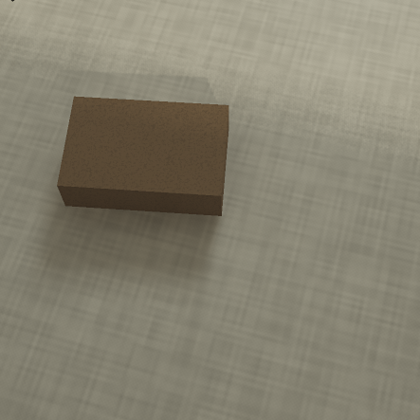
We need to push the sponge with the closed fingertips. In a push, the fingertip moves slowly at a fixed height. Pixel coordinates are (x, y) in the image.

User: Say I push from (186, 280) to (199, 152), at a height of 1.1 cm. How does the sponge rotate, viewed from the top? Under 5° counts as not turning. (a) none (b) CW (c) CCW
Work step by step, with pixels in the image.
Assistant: In the image, it goes mostly up.
The center of mass is at (147, 155).
The push's line passes right of the center of mass.
Pushing up, right of the center of mass, turns it counterclockwise.
Answer: c
